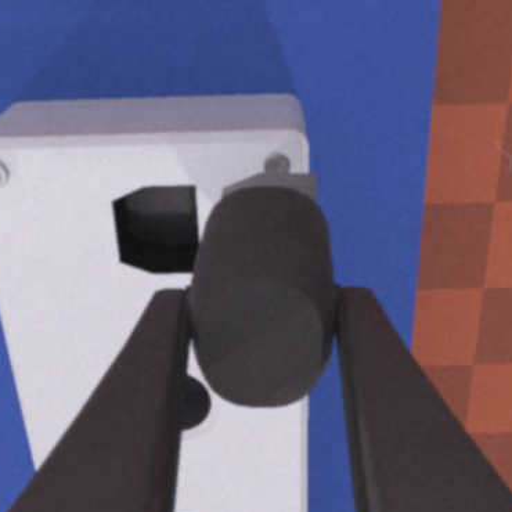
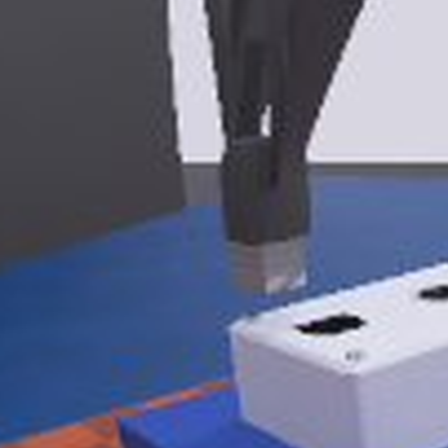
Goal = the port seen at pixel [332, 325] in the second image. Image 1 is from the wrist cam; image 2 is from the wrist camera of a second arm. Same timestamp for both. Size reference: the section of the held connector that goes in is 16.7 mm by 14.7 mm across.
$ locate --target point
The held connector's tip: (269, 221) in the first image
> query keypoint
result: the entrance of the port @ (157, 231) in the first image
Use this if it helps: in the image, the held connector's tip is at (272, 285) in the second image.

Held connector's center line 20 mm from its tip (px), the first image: (265, 277)
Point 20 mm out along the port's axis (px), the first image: (141, 282)
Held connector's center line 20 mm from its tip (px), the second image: (266, 210)
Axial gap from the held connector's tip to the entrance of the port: 8.5 mm
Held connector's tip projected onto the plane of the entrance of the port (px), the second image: (276, 316)
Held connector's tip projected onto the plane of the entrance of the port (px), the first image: (268, 202)
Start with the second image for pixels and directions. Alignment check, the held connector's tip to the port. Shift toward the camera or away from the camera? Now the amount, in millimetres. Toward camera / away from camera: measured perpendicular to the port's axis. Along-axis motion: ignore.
Toward, 14.6 mm
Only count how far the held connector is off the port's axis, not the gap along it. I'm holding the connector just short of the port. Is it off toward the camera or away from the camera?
It's off away from the camera.
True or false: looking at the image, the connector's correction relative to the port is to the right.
True
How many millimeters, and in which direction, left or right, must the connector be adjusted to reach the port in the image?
14.3 mm, right
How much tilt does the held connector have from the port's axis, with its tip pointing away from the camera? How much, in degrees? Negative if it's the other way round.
+1
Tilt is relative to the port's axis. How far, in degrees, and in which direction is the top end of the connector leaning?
2° to the right
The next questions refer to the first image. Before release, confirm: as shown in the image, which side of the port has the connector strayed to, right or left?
Right
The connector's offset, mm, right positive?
18.5 mm
